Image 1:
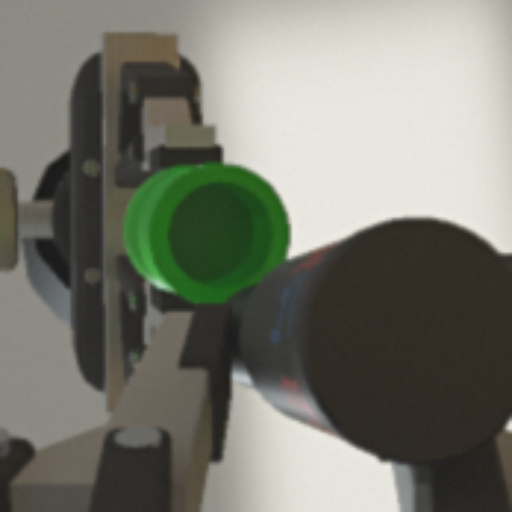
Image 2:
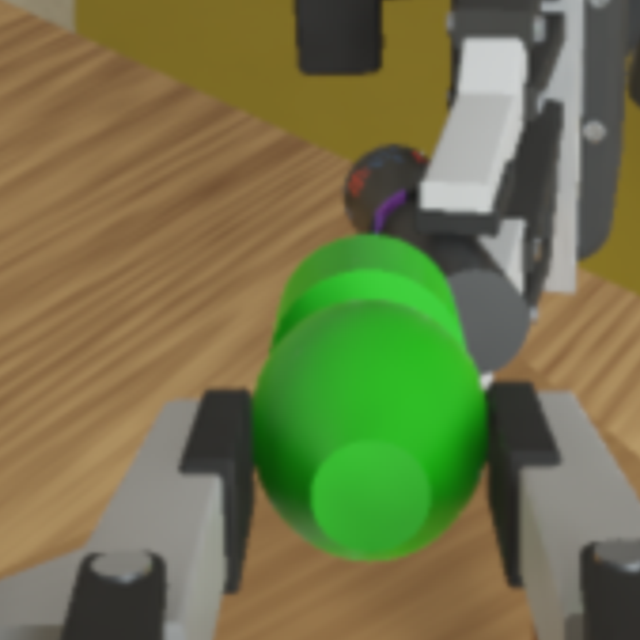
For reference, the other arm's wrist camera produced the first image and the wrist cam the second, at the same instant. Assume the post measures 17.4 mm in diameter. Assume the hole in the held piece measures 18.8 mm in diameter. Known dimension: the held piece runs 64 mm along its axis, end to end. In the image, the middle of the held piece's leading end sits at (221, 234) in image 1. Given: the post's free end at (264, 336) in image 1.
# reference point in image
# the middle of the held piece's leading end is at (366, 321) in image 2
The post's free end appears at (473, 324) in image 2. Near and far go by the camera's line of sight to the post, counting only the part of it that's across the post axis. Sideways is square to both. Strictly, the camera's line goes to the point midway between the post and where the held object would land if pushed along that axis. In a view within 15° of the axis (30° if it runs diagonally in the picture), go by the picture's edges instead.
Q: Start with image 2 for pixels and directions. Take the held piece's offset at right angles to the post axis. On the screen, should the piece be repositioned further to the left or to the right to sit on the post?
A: It should be repositioned further to the right.
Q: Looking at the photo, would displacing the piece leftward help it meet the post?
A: No
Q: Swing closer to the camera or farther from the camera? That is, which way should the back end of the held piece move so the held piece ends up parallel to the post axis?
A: Farther
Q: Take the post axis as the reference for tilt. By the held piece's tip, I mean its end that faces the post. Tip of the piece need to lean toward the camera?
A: Yes
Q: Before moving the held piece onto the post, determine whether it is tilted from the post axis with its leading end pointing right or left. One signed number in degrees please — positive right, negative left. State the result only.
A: 5
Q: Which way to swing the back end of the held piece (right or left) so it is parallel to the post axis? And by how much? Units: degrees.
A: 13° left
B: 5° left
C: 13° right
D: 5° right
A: D
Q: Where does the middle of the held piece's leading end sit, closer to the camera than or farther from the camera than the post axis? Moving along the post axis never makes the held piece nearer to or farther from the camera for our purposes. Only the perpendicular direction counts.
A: Closer
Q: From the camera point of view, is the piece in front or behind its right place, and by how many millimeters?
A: In front, 12.4 mm
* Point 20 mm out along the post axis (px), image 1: (247, 336)
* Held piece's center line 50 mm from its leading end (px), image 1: (183, 228)
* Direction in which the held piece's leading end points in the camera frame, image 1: [0.23, -0.03, -0.97]
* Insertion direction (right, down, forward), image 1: [0.19, -0.15, -0.97]
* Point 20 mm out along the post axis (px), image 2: (501, 369)
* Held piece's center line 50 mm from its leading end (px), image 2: (369, 446)
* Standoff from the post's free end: 11.4 mm
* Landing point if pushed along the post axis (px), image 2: (357, 297)
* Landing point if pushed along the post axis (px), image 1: (229, 228)
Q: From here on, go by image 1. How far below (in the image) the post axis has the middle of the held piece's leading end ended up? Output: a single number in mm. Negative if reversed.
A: -17.6
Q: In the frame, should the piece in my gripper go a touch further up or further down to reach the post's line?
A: down
